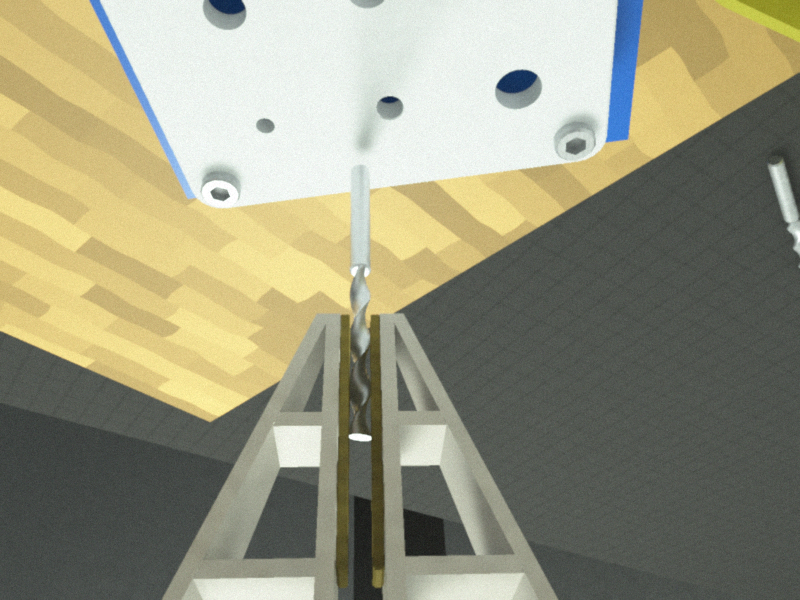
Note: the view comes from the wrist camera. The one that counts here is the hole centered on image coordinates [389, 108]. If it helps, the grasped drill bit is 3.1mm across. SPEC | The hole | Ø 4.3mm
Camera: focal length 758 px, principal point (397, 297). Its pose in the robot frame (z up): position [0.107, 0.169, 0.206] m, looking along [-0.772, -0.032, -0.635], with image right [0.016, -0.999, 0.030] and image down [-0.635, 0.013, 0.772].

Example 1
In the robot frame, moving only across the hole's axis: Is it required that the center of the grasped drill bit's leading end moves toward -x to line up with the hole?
no

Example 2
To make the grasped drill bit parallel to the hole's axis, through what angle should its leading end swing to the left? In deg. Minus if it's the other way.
0

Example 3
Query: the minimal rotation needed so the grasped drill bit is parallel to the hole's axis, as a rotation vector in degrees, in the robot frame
[0, 0, 0]

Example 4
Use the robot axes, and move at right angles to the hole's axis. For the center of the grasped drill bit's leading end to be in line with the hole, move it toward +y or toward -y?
-y

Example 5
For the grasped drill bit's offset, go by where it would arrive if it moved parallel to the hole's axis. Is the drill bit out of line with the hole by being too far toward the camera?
No

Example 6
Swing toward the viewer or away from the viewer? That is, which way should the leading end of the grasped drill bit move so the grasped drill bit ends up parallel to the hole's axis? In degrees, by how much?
0°

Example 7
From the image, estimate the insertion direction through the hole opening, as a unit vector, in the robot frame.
[0.00, 0.00, -1.00]

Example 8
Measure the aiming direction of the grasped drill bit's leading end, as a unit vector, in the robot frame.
[0.00, 0.00, -1.00]
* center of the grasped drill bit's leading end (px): (360, 170)
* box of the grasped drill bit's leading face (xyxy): [350, 163, 369, 177]
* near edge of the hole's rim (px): (389, 96)
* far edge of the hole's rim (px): (389, 119)
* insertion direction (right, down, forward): [-0.03, -0.77, 0.63]
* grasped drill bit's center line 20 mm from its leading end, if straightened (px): (360, 260)
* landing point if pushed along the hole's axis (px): (360, 159)
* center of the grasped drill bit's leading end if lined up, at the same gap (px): (390, 119)
